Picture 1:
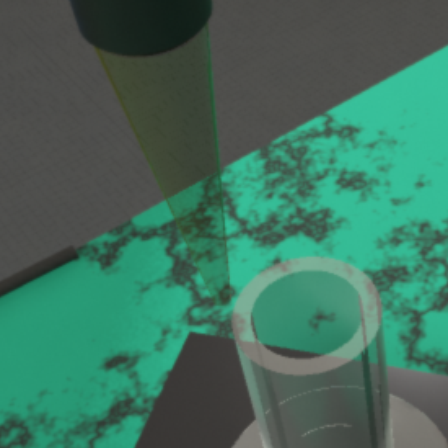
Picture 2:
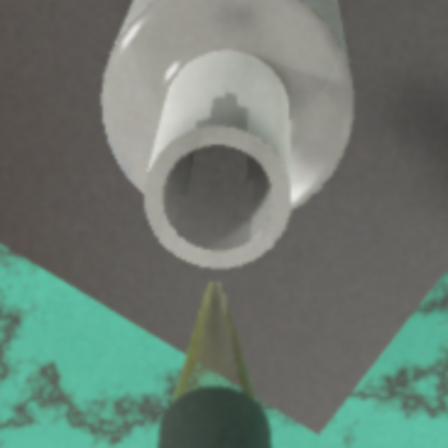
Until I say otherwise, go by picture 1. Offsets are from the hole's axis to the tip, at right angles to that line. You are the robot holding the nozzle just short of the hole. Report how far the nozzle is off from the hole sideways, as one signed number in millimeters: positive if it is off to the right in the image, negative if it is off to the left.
-10.9 mm
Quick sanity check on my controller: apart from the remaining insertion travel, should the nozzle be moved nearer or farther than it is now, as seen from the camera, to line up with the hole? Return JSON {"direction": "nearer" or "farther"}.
{"direction": "farther"}
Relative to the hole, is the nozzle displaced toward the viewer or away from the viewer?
Toward the viewer
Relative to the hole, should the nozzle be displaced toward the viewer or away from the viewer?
Away from the viewer
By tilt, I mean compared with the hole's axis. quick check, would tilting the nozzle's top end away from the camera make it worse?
no
